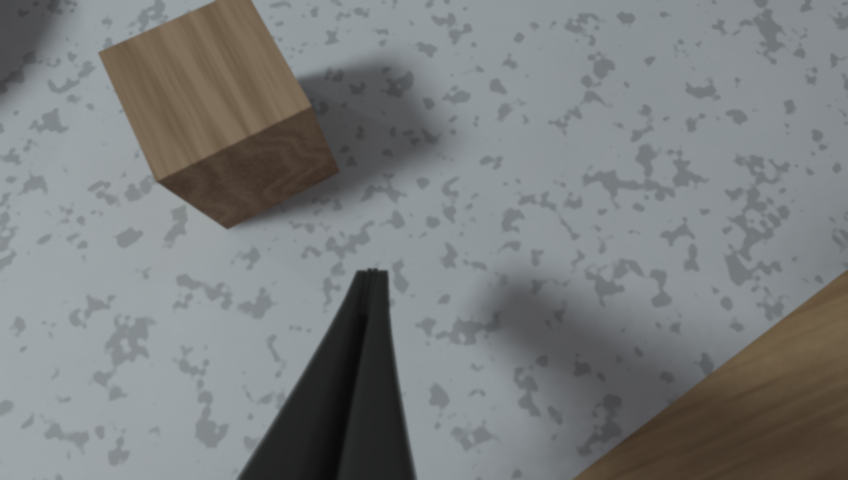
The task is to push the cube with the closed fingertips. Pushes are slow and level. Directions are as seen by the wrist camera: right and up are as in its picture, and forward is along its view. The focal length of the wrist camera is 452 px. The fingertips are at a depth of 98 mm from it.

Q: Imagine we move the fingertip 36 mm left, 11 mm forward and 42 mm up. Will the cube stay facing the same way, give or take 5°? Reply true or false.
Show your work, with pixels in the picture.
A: The push goes from [374, 300] to [230, 119].
In the picture, it goes mostly up.
The center of mass is at [235, 120]. Projected to the push's height, it's at [213, 92].
The push's line passes through the center of mass.
Pushing up, through the center of mass, slides it with almost no turn.
Answer: true

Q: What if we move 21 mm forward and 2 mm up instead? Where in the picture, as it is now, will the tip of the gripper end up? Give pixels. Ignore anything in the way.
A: [383, 281]

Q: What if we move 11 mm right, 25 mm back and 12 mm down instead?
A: [425, 395]
